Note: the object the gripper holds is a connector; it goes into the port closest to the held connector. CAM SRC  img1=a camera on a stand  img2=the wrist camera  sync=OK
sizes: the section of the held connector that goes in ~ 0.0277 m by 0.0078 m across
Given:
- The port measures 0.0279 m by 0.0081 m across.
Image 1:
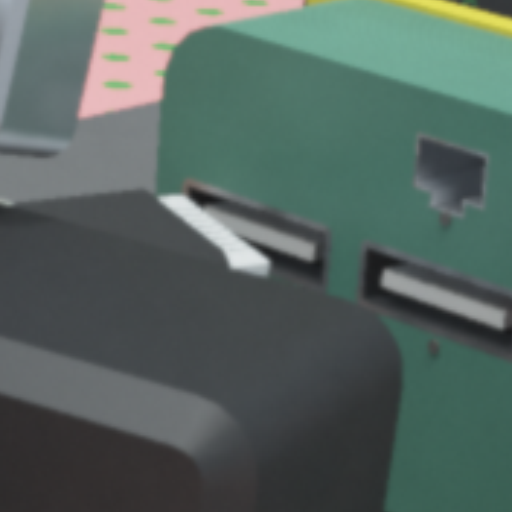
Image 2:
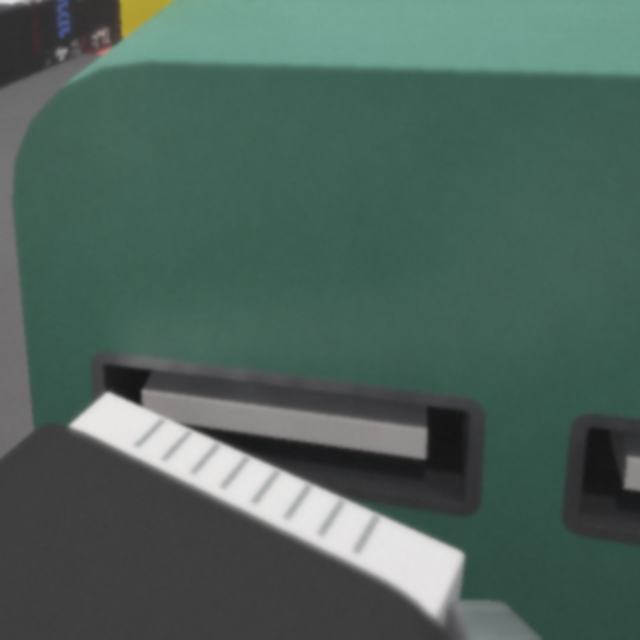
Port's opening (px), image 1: (254, 234)
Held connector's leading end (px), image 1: (223, 252)
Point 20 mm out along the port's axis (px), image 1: (159, 260)
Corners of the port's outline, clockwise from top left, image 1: (188, 184), (326, 232), (322, 286), (184, 236)
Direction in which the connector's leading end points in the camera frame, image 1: [0.88, -0.12, 0.47]
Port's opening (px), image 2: (276, 430)
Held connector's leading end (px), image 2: (263, 505)
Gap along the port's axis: 6.6 mm
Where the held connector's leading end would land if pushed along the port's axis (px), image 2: (277, 446)
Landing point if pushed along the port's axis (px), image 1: (253, 244)

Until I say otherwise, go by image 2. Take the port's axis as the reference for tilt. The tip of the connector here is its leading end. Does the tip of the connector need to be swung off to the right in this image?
No.

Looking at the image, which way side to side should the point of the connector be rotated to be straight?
Left

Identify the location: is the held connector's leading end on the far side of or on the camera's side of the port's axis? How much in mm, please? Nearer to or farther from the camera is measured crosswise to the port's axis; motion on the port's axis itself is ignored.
1.4 mm to the far side

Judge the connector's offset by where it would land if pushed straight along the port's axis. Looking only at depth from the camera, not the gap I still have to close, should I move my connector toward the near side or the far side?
Toward the near side.

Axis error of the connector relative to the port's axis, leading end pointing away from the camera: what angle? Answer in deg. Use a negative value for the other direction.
-4.7

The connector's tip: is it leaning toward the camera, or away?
toward

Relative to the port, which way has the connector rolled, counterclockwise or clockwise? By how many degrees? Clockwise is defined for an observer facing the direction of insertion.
3.1° clockwise

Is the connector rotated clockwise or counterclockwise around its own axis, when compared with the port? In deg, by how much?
3.1° clockwise

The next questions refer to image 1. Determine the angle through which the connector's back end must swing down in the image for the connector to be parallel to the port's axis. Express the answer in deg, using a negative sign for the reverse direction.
7.2

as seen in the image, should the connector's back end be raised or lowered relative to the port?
it should be lowered.
